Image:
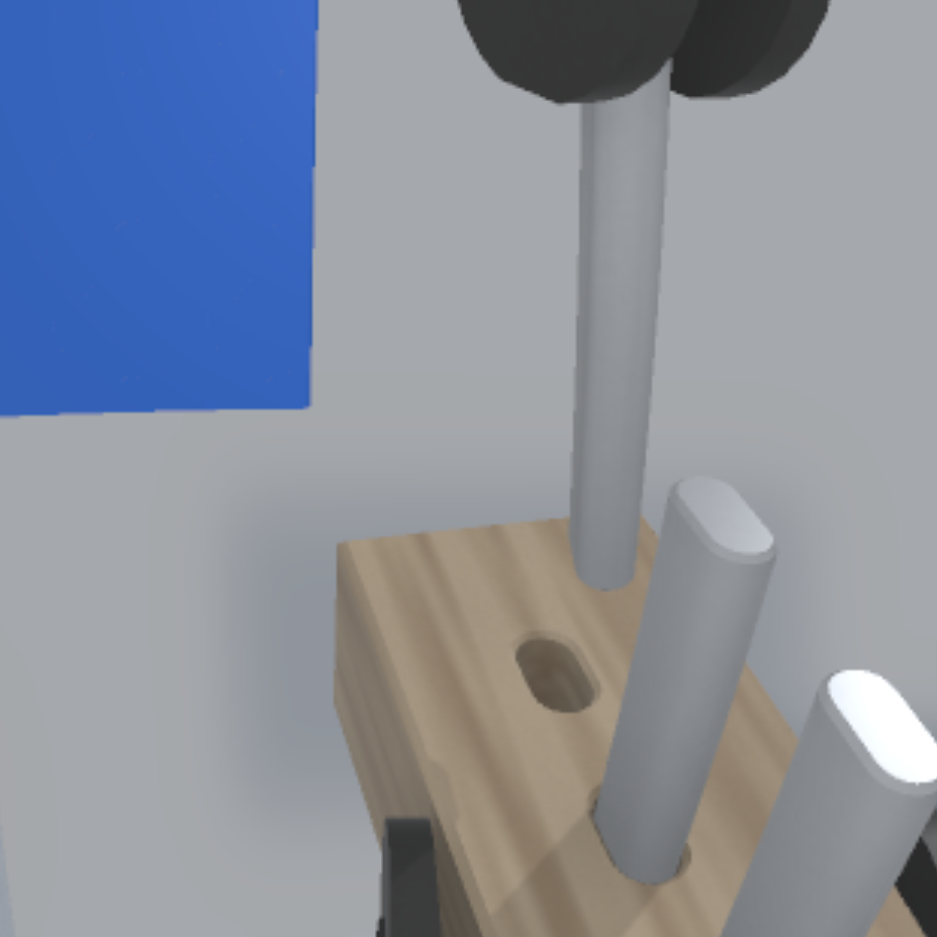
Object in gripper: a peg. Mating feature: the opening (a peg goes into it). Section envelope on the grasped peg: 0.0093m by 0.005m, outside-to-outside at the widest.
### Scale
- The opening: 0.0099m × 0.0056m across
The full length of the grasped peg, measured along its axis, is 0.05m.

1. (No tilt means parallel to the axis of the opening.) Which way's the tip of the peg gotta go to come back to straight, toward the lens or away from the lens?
Toward
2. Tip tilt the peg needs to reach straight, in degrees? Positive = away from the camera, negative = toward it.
-7°
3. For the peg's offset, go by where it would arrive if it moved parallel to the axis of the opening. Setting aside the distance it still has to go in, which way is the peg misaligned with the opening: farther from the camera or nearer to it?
Farther
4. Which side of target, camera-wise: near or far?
Far.
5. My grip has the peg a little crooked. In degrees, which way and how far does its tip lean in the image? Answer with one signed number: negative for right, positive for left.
-5°
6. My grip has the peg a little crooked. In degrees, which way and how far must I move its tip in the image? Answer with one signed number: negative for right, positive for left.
5°
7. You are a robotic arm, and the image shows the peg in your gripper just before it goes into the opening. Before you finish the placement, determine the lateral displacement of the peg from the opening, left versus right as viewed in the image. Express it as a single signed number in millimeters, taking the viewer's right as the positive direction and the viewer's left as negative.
+2.1 mm
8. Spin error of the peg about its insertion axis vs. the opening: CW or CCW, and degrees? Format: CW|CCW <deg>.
CW 13
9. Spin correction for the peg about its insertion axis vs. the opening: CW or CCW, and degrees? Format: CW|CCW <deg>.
CCW 13
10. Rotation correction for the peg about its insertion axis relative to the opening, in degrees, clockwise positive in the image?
-13
